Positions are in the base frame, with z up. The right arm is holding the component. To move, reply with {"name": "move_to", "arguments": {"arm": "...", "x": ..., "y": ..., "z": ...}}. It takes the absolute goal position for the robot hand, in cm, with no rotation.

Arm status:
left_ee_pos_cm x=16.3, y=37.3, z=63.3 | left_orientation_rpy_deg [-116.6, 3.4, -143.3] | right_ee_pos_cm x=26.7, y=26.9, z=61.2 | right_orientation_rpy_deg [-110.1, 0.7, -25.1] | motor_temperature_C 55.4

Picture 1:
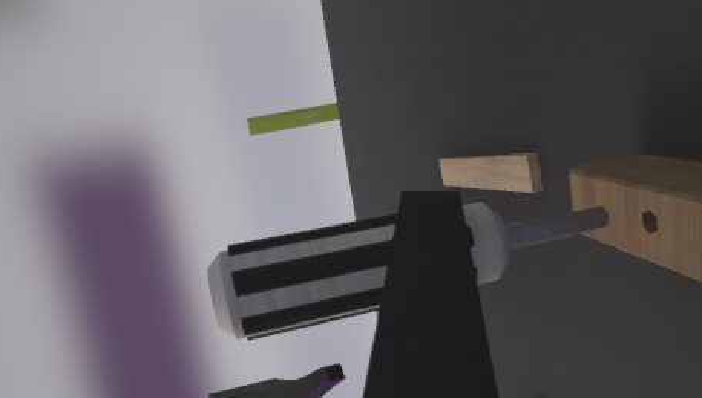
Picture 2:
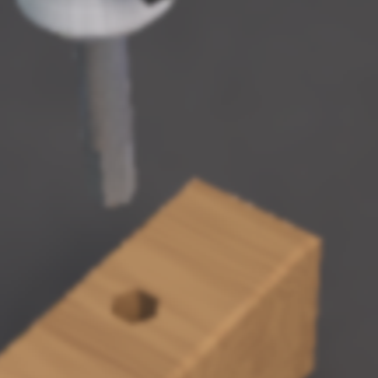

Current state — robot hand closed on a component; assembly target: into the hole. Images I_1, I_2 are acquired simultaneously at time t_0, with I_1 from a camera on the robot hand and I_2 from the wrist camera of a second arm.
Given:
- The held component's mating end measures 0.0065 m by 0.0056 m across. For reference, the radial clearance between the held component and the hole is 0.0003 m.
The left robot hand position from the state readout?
x=16.3, y=37.3, z=63.3
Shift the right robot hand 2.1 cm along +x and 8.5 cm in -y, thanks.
{"name": "move_to", "arguments": {"arm": "right", "x": 28.8, "y": 18.4, "z": 61.2}}
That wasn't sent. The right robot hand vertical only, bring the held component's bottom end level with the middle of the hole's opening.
{"name": "move_to", "arguments": {"arm": "right", "x": 26.7, "y": 26.9, "z": 59.6}}
